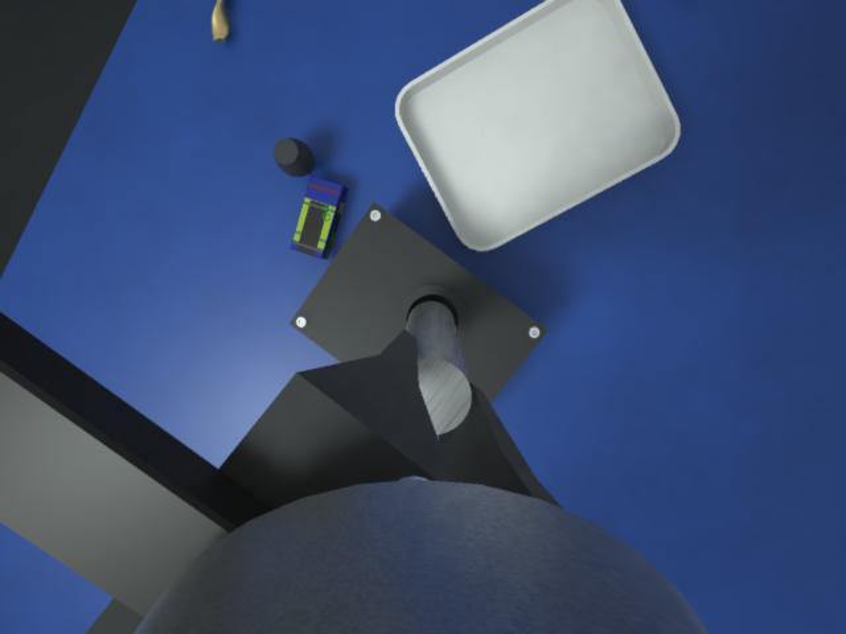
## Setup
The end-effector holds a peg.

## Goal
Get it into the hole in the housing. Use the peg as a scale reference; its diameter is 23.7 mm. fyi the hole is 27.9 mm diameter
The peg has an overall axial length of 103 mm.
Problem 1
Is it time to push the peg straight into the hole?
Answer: No. Tilt the peg's back end 4° left and 6° up in the image, pivoting on its tip. Then slide it straight in.
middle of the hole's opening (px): (432, 320)
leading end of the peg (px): (430, 324)
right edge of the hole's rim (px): (458, 320)
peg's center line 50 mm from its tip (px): (430, 350)
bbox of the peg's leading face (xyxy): [407, 301, 454, 346]
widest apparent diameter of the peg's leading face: 47 px
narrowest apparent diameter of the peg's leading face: 45 px
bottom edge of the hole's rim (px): (432, 345)
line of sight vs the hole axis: 7°
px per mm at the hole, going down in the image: 1.8
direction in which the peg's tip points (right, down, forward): [0.02, -0.19, 0.98]
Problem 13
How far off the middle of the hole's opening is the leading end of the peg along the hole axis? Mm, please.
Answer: Unclear when looking along the axis: about 7 to 33 mm. A look from the side would settle it.
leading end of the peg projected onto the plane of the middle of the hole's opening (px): (432, 321)
